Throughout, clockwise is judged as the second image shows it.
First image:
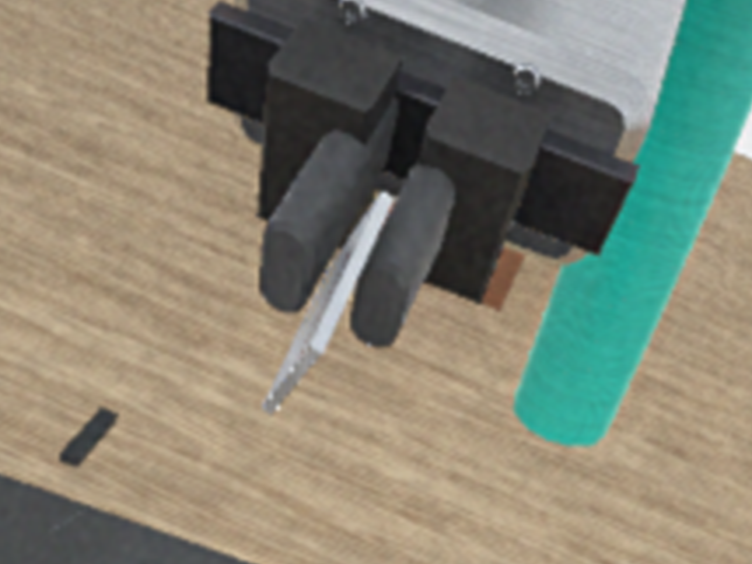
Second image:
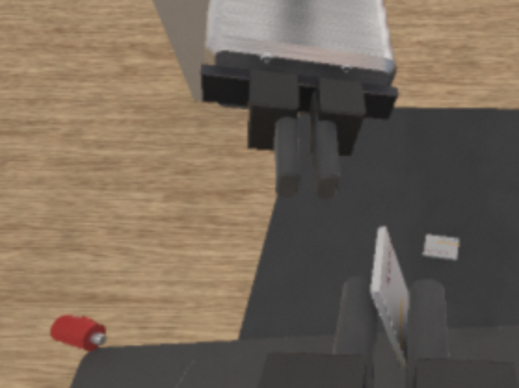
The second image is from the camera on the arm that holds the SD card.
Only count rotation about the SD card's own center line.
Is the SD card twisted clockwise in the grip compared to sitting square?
no
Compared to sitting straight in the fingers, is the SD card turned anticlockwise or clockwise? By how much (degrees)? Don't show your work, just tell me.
anticlockwise, 19°
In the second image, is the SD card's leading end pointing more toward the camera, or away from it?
away
